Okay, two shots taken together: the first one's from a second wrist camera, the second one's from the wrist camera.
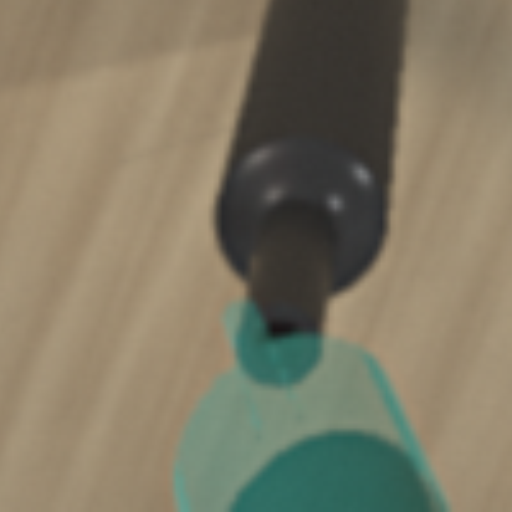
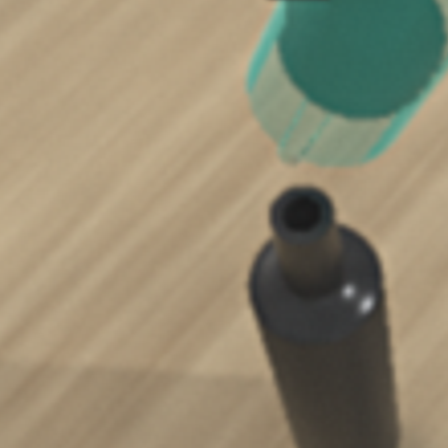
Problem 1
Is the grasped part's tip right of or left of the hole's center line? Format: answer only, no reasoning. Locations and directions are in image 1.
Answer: Left

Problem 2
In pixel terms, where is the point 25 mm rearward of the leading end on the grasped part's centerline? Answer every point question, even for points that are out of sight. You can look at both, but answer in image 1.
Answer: (301, 484)

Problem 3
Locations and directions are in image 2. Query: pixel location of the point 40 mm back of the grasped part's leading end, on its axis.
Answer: (375, 14)

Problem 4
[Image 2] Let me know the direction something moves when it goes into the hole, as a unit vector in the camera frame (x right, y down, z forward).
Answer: [0.00, 0.53, 0.85]

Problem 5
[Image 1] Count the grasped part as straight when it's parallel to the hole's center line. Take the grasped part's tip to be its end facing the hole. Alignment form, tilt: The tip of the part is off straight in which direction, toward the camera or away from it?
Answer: The tip is off straight by 5° away from the camera.

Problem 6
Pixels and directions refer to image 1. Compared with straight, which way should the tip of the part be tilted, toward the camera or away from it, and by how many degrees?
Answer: Toward the camera, 5°

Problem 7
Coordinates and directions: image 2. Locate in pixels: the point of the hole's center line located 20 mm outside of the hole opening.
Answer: (286, 140)

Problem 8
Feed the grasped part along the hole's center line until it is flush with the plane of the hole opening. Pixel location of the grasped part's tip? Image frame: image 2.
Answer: (293, 169)

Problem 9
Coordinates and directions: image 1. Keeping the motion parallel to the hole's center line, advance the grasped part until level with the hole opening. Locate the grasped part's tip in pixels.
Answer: (245, 287)

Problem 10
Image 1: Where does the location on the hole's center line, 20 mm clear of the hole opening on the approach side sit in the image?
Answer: (253, 489)

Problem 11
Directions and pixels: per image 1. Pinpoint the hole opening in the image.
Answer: (278, 345)

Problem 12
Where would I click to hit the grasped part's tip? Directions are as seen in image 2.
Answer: (289, 153)

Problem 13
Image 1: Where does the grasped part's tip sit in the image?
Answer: (239, 314)

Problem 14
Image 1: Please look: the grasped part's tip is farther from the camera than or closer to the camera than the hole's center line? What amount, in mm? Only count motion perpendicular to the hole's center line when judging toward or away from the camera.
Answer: Closer, 5 mm

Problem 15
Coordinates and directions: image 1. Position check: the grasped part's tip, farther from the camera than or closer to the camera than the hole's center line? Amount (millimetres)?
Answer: Closer, 5 mm

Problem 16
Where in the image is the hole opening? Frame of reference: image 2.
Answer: (301, 214)
